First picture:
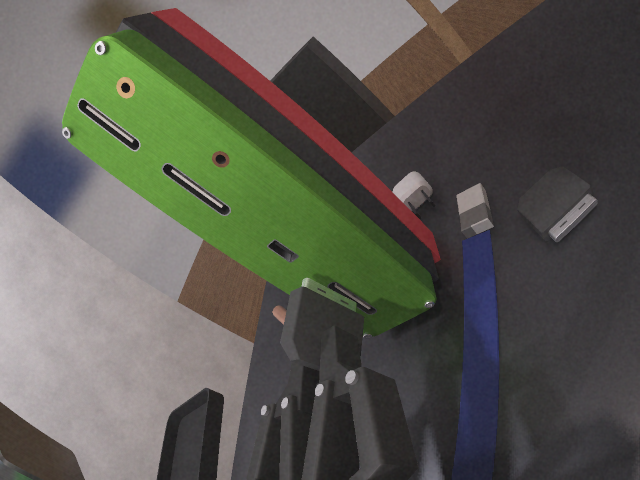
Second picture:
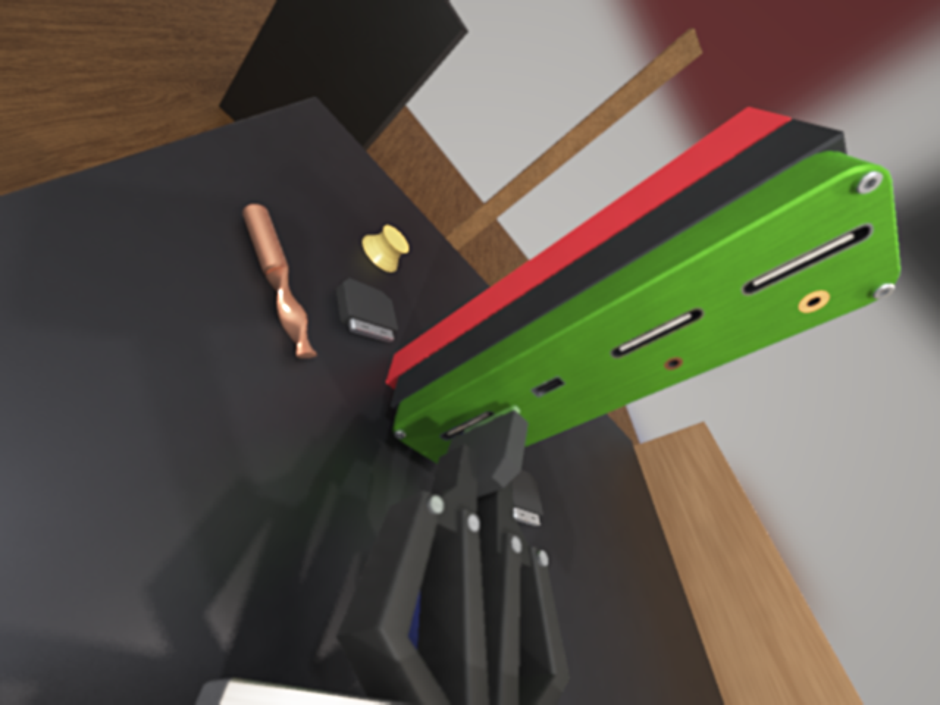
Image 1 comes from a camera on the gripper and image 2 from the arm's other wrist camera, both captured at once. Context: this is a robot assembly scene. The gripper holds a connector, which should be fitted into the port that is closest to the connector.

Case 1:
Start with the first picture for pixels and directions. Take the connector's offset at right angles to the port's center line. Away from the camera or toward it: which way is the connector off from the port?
toward
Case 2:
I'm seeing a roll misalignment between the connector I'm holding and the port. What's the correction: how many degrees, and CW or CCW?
3° CW
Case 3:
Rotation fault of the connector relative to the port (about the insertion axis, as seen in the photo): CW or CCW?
CCW
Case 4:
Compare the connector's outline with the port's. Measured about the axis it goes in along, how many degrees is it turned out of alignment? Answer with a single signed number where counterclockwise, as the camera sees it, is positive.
+3 degrees
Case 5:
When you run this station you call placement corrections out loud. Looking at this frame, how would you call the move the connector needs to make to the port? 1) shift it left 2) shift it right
2
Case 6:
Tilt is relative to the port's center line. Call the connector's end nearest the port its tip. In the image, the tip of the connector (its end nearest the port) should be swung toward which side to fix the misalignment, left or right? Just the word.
left
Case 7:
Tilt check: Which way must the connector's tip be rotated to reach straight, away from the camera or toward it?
The tip must be rotated 12° away from the camera.
